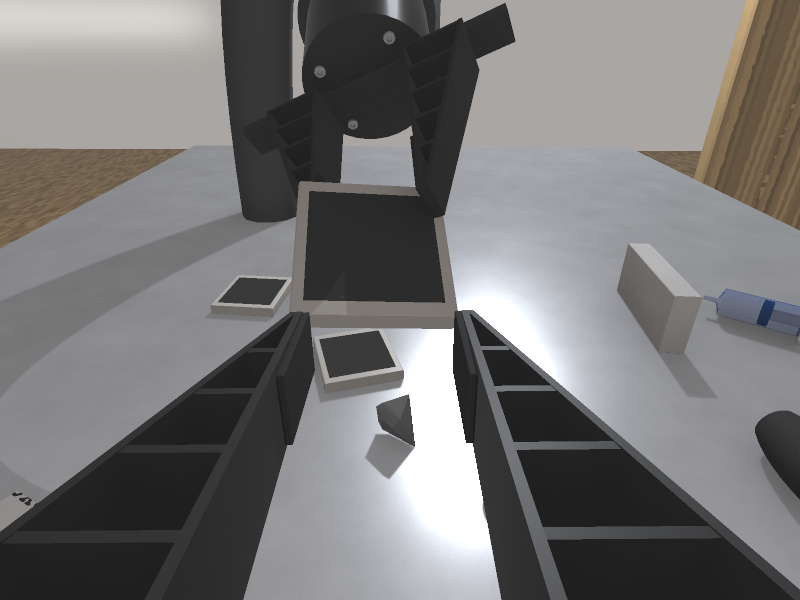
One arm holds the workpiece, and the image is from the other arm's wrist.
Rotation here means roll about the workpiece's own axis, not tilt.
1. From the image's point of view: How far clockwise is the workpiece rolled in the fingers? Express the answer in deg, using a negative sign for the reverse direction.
31
